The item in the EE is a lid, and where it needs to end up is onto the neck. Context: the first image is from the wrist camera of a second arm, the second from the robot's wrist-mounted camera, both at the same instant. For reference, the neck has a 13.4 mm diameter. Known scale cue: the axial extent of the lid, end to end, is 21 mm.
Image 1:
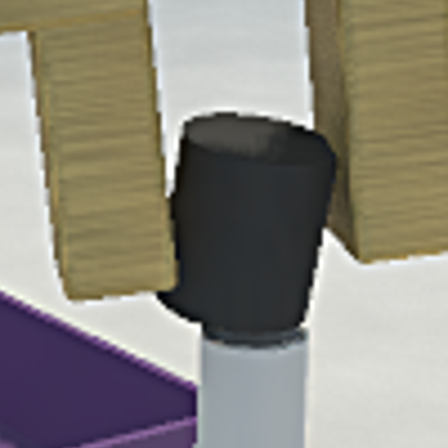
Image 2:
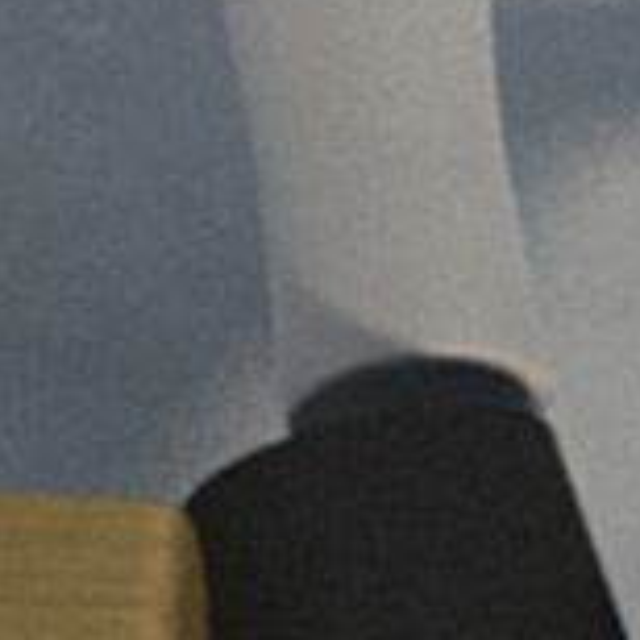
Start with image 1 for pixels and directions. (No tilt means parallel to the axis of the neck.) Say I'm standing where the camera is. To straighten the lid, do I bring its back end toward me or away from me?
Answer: Away

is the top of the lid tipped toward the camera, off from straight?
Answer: yes

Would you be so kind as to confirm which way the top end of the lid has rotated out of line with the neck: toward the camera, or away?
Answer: Toward

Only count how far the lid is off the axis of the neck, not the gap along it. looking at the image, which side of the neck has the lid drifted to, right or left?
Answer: left

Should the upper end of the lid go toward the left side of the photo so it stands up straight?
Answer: Yes

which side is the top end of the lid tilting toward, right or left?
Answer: right

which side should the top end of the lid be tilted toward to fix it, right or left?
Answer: left
